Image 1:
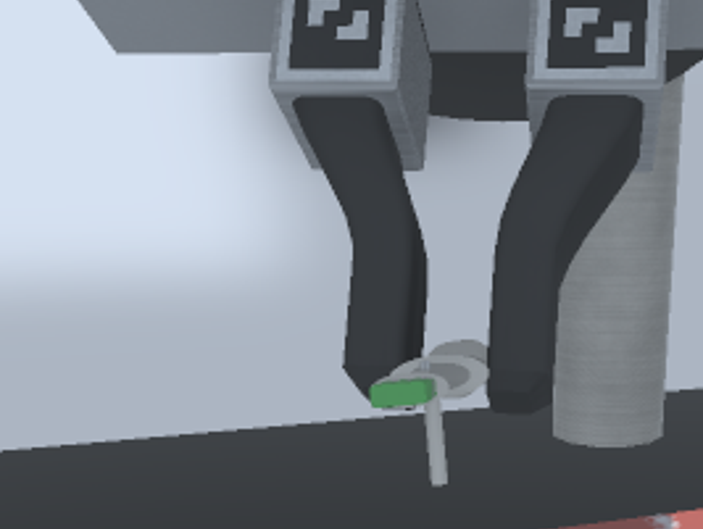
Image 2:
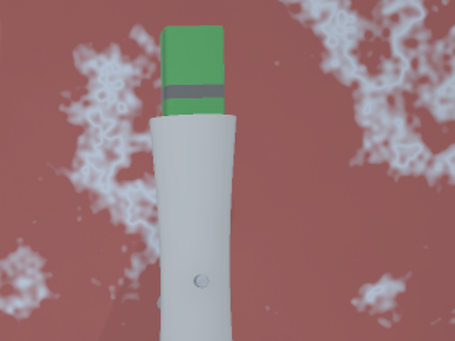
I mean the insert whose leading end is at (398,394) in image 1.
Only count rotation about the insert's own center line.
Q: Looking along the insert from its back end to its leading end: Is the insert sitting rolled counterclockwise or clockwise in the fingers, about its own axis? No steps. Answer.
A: clockwise

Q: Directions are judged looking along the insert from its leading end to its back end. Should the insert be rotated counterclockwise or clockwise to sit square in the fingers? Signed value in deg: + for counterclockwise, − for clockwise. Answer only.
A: -6.8

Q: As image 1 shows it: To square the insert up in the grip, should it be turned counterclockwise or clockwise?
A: clockwise

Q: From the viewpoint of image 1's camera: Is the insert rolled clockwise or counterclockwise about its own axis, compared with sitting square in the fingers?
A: counterclockwise
